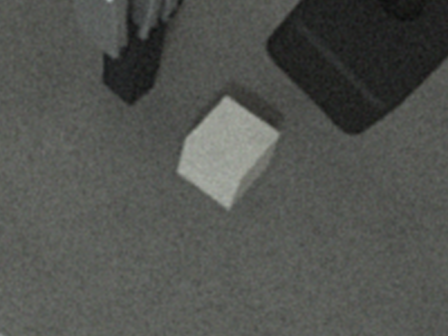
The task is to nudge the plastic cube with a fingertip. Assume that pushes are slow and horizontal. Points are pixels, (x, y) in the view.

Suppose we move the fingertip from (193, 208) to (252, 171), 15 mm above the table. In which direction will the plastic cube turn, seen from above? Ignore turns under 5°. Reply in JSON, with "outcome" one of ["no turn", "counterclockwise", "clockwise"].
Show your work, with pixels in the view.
In the view, it goes mostly right.
The center of mass is at (227, 153).
The push's line passes below the center of mass.
Pushing right, below the center of mass, turns it counterclockwise.
Answer: {"outcome": "counterclockwise"}
